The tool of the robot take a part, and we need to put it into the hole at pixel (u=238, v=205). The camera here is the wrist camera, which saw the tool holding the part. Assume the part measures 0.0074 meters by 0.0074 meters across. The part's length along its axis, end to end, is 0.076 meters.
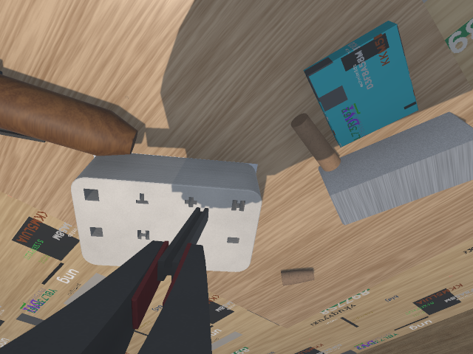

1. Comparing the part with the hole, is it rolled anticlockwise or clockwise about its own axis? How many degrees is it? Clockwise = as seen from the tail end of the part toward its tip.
Anticlockwise, 3°
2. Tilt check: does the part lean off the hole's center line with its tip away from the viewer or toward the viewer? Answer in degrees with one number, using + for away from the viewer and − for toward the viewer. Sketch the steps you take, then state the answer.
Tip at (202, 213)
50 mm back along its center line: (184, 244)
If it were straight, that would be at (196, 278)
The difference has a component of 28.4 px toward the viewer
At about 1.65 px/mm, that's 28.4 / 1.65 = 17.2 mm
Its tail end leans asin(17.2 / 50) = 20° that way, so its tip points away from the viewer
So: 20
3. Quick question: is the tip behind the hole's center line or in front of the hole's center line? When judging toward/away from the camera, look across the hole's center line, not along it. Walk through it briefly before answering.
Tip at (202, 213), hole at (238, 205)
Gap along the axis ≈ 12.8 mm
Pushed straight in, it lands at (203, 201)
Its miss has a component of 3.9 px toward the viewer
Scale that way ≈ 1.28 px/mm
Offset = 3.9 / 1.28 = 3.0 mm
So: In front
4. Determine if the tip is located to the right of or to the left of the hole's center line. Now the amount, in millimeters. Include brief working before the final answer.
Tip at (202, 213), hole at (238, 205)
Gap along the axis ≈ 12.8 mm
Pushed straight in, it lands at (203, 201)
Its miss has a component of 34.9 px to the left
Scale that way ≈ 1.54 px/mm
Offset = 34.9 / 1.54 = 22.7 mm
So: Left, 22.7 mm
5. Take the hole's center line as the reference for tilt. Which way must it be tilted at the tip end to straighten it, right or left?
left
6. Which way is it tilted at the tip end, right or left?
right
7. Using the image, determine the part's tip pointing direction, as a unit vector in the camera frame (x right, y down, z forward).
[0.05, -0.15, 0.99]
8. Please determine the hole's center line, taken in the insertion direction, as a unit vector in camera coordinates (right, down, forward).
[-0.05, -0.48, 0.87]
